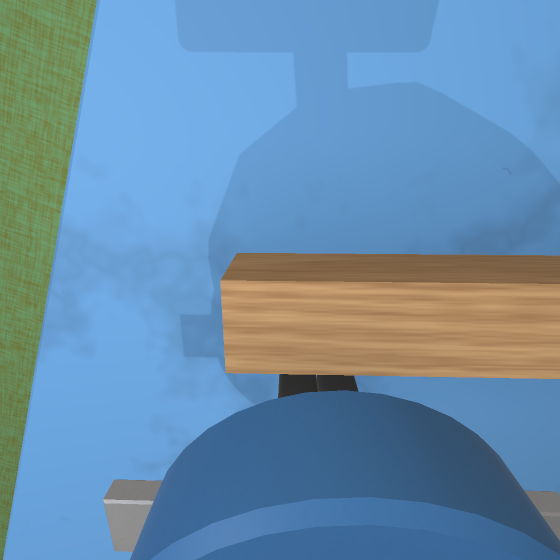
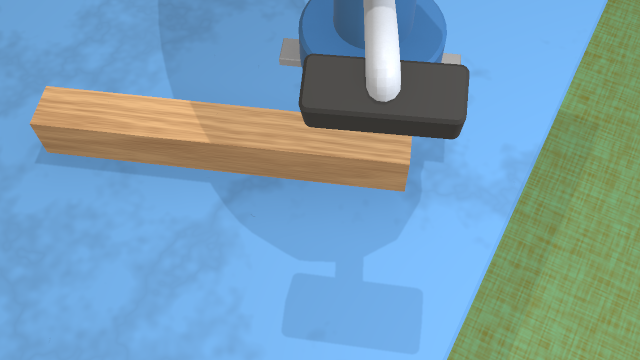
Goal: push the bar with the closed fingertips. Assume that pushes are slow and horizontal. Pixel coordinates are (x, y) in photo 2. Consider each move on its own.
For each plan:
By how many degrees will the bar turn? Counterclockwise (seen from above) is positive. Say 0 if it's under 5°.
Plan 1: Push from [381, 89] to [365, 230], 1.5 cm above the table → -29
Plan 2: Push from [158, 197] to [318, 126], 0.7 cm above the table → 11
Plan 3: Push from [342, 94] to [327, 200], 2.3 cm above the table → -27
